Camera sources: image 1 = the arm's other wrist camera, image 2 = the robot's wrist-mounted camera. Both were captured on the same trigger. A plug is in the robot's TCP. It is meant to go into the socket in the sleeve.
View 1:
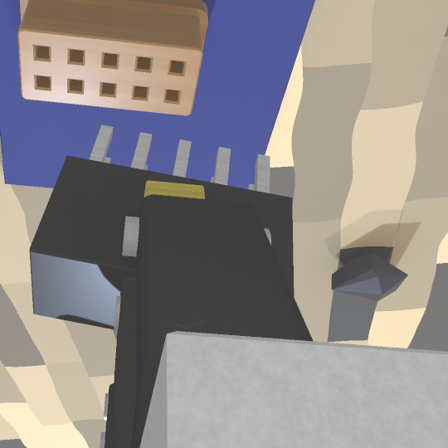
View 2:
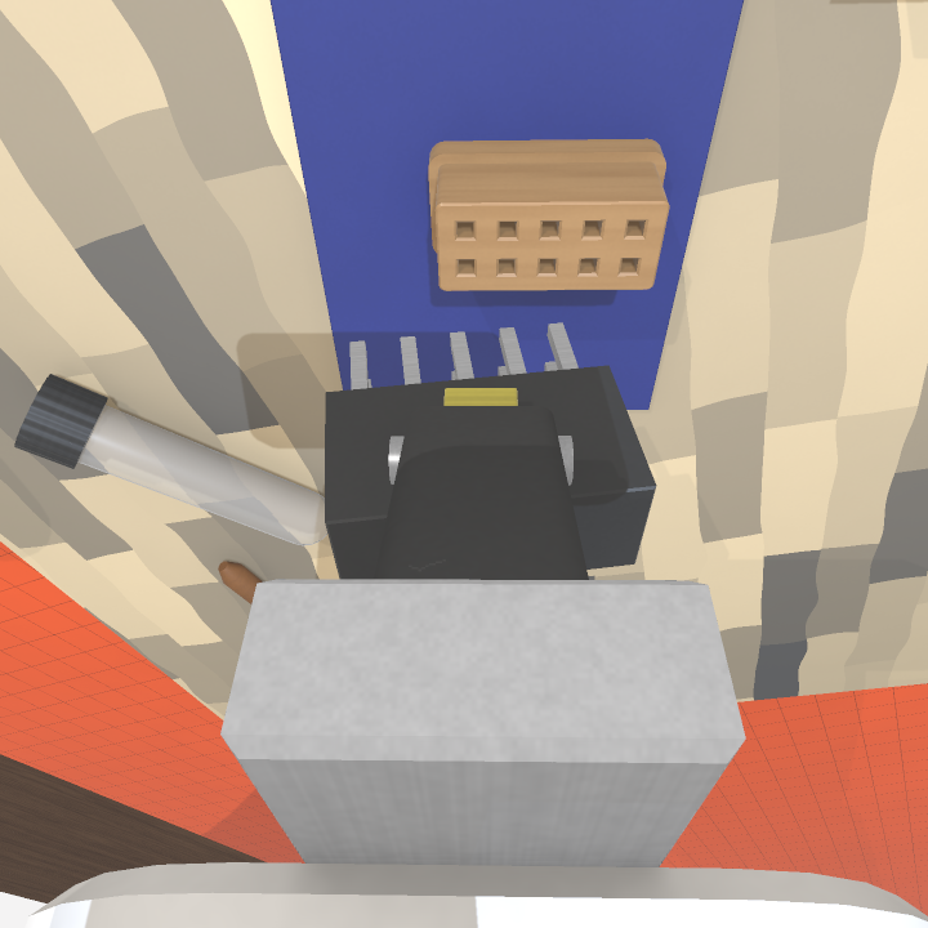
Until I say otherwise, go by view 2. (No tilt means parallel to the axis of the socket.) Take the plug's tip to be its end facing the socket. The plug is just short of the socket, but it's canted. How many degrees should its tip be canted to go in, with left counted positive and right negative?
-8°
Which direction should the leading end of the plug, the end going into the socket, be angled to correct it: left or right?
right
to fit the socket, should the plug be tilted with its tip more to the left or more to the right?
right
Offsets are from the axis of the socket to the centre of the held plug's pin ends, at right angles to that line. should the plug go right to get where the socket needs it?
yes
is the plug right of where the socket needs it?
no
